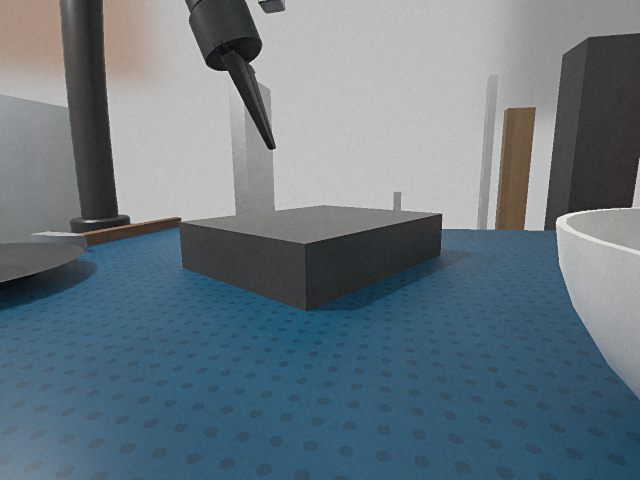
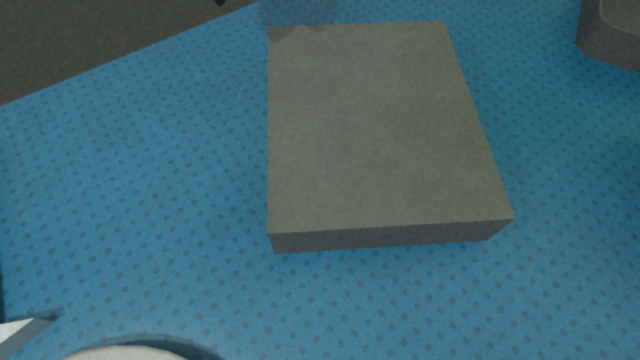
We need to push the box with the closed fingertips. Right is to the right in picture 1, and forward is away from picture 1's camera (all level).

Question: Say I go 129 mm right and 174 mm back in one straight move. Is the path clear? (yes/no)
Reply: yes
